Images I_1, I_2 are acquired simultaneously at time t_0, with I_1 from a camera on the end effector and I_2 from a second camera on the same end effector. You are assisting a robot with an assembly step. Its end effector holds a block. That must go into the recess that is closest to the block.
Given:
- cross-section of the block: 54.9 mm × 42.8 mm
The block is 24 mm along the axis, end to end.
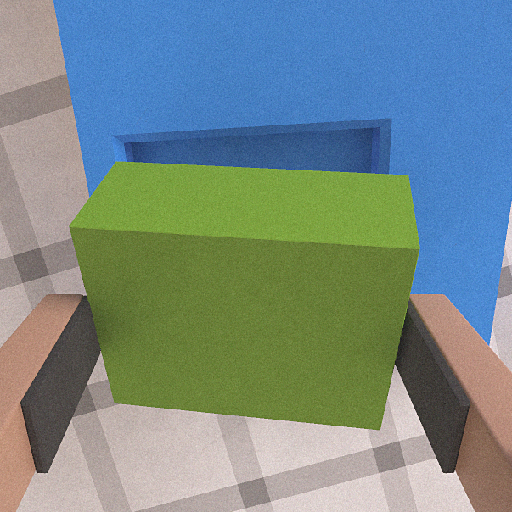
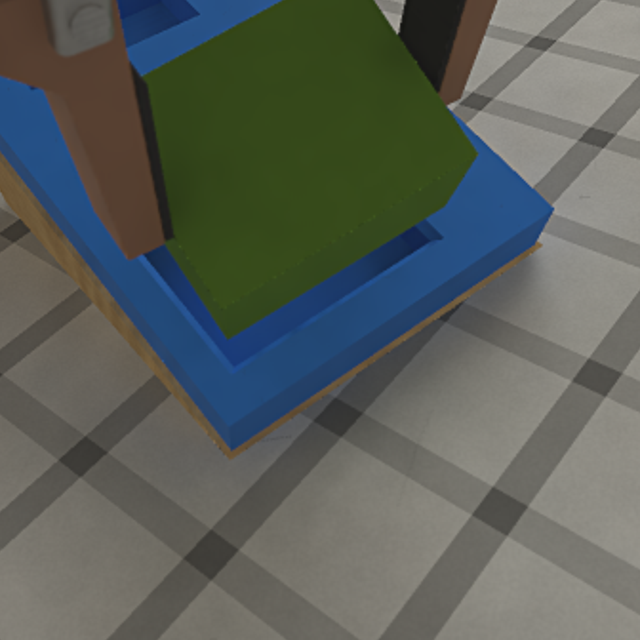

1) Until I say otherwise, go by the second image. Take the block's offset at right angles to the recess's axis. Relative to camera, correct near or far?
Far
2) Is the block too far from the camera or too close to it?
Too close to the camera, by 1 mm.
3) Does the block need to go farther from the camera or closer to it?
Farther from the camera, by 1 mm.
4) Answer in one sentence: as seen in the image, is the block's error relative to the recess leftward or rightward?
Its error is rightward.
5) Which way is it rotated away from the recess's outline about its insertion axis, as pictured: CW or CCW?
CW
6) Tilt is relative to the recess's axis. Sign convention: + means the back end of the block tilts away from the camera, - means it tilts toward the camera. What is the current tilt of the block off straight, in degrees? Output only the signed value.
-16
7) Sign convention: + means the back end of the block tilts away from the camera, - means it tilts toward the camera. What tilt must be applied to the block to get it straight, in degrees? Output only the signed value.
+16
